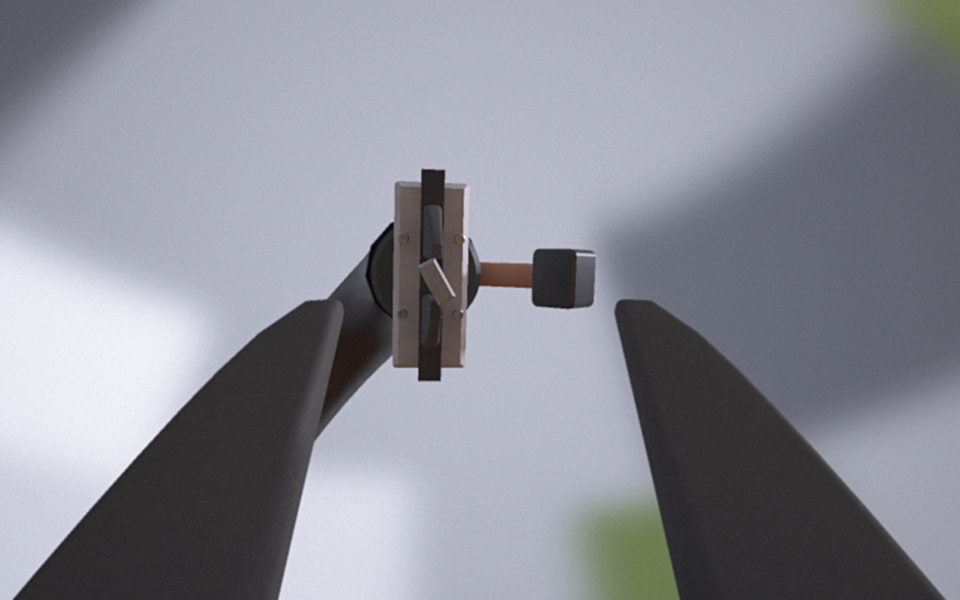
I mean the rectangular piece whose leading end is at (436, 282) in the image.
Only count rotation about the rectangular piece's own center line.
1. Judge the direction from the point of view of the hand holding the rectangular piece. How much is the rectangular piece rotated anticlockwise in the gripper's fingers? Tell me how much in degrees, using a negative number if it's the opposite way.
-30
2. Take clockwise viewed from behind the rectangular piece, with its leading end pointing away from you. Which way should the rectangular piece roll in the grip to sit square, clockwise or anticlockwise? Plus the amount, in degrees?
anticlockwise, 30°
